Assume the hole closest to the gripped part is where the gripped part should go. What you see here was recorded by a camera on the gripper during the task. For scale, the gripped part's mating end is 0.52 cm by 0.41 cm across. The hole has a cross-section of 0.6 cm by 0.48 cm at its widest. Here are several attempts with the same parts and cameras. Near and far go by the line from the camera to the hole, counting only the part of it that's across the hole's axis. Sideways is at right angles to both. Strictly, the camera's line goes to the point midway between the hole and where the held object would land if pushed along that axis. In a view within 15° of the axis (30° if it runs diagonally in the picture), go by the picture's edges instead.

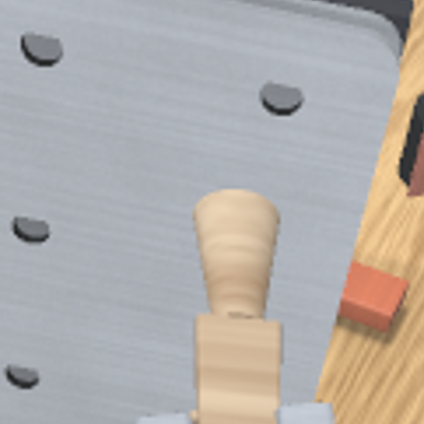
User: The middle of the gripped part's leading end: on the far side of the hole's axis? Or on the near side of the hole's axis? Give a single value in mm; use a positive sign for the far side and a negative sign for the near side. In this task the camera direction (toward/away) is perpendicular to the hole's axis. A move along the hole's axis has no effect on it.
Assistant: +4.1
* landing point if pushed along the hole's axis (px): (254, 117)
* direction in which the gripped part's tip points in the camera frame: [0.00, -0.69, 0.72]

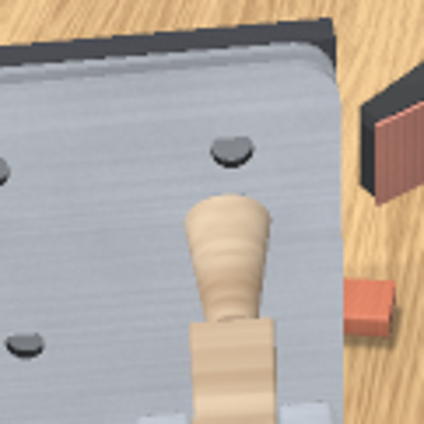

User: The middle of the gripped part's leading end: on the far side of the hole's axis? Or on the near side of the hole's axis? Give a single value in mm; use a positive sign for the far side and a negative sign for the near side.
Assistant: -0.3
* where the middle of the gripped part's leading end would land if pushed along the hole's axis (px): (221, 149)
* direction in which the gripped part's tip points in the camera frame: [-0.03, -0.68, 0.74]

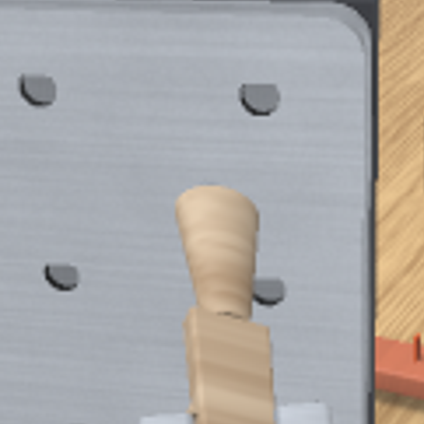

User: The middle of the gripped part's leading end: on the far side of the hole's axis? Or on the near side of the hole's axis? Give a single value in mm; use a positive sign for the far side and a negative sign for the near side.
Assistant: +3.2
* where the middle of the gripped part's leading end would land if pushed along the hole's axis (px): (258, 120)
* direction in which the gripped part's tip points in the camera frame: [-0.05, -0.70, 0.72]

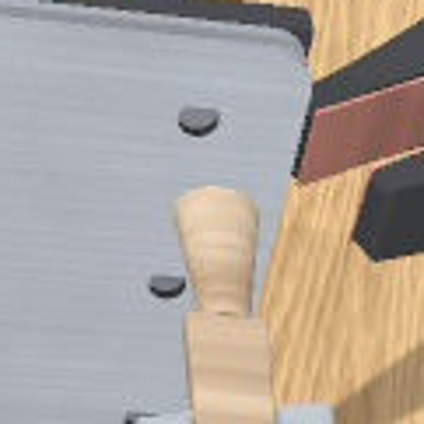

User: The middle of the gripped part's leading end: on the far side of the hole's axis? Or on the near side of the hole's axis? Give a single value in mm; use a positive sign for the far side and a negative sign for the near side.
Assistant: -2.9
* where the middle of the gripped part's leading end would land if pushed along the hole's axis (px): (201, 101)
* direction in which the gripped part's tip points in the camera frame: [-0.05, -0.70, 0.72]

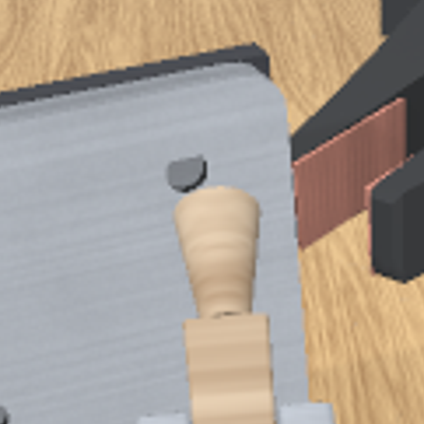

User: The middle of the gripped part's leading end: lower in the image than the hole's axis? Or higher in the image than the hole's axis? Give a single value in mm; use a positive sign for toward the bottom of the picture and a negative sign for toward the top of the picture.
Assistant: -1.3
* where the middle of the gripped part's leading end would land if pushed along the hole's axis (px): (189, 162)
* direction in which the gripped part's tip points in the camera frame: [-0.05, -0.70, 0.72]

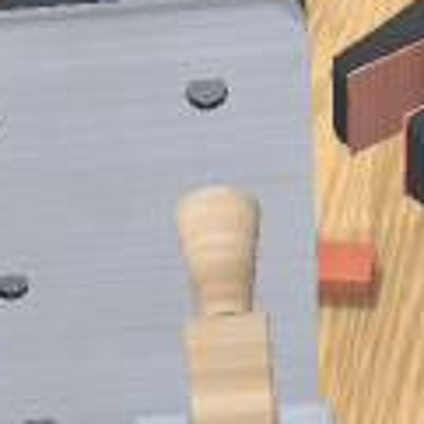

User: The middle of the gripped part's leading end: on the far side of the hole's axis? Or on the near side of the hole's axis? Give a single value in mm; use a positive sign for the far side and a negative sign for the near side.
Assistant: 0.0
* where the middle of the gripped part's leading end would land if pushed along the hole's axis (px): (206, 91)
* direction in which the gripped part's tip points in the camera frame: [-0.05, -0.70, 0.72]

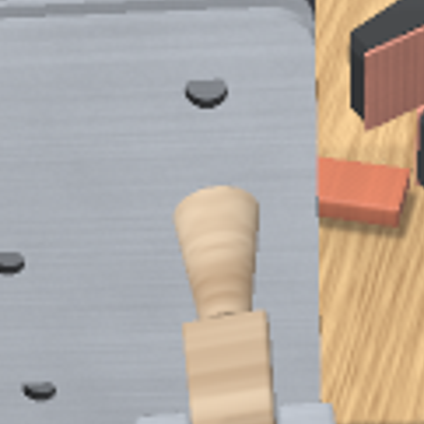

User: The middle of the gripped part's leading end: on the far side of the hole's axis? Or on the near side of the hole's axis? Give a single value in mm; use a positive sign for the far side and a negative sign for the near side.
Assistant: +1.1
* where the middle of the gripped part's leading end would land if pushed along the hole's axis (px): (218, 97)
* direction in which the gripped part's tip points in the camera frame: [-0.05, -0.70, 0.72]

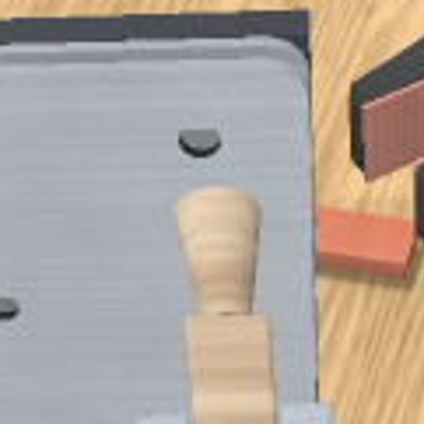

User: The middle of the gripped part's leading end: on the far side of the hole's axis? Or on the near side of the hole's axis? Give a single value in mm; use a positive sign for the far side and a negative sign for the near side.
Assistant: -2.4
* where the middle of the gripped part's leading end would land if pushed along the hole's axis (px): (220, 128)
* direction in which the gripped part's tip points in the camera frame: [-0.05, -0.70, 0.72]
